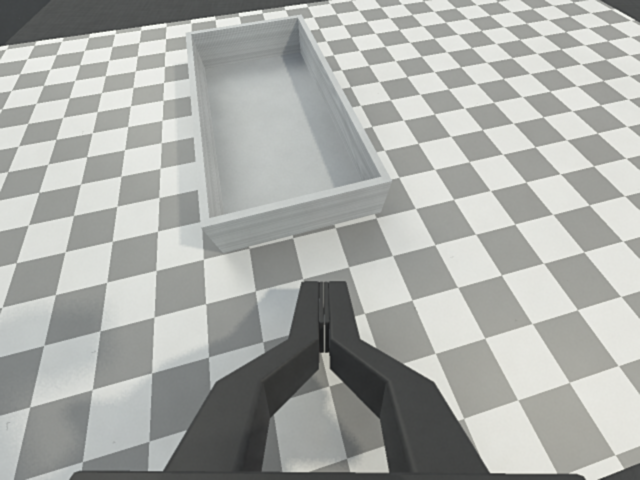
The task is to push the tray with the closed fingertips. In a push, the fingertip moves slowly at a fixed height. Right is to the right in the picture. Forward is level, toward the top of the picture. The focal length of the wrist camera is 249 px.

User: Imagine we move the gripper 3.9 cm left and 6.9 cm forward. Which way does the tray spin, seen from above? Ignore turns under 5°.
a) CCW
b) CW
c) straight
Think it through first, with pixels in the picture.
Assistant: The push goes from (323, 296) to (254, 174).
In the picture, it goes mostly up.
The center of mass is at (271, 117). Projected to the push's height, it's at (269, 108).
The push's line passes left of the center of mass.
Pushing up, left of the center of mass, turns it clockwise.
Answer: b

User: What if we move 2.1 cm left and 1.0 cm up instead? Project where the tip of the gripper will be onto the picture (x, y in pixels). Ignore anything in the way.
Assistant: (270, 289)

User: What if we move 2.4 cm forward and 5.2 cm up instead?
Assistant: (323, 168)

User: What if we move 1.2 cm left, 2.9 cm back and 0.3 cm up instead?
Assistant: (292, 370)

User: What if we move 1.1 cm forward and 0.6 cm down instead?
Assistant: (323, 277)
